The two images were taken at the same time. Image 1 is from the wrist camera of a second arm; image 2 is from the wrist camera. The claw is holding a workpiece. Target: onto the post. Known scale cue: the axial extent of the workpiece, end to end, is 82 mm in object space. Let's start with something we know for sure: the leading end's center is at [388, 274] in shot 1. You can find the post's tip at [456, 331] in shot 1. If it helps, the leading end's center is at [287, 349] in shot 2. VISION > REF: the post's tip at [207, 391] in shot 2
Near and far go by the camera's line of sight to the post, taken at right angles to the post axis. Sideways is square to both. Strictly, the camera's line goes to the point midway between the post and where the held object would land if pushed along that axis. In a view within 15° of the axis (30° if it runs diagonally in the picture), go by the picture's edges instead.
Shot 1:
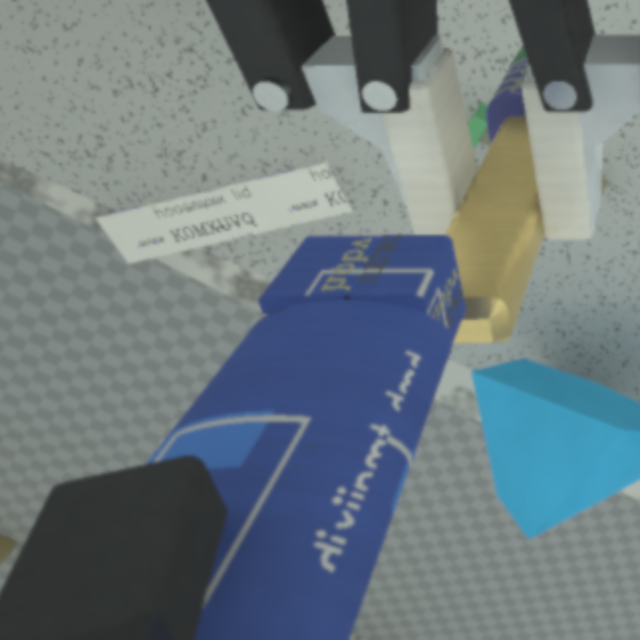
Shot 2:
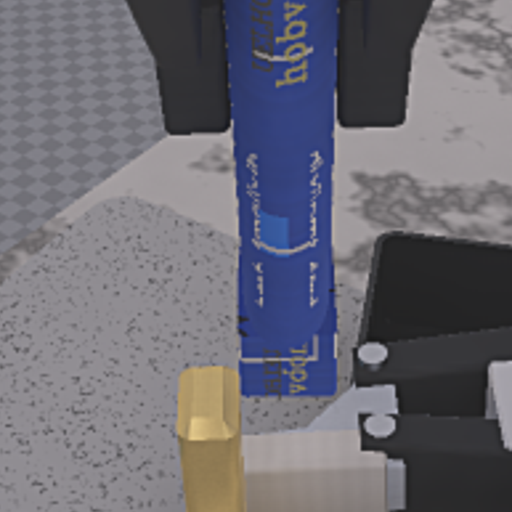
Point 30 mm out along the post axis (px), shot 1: [367, 546]
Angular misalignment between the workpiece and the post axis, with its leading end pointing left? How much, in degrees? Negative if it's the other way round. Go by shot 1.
1
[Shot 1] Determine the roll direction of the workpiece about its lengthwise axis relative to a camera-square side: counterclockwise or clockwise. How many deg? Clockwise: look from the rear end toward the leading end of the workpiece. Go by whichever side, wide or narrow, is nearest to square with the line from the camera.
33 deg counterclockwise
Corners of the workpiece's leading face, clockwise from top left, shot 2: [241, 305], [331, 303], [336, 397], [240, 398]
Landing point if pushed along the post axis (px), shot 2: [287, 357]
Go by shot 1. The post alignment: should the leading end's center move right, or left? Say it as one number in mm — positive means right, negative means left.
10.4
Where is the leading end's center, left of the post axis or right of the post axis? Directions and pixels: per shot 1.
Left
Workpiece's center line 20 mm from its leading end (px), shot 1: [318, 400]
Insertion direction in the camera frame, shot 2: [0.09, 0.72, 0.68]
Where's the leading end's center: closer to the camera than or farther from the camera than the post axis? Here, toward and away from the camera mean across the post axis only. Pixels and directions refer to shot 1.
Closer
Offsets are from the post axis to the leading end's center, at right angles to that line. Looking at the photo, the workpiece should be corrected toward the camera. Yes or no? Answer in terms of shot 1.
No
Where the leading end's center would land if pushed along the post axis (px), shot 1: [392, 267]
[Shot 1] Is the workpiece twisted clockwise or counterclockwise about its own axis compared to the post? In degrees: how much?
1 deg clockwise
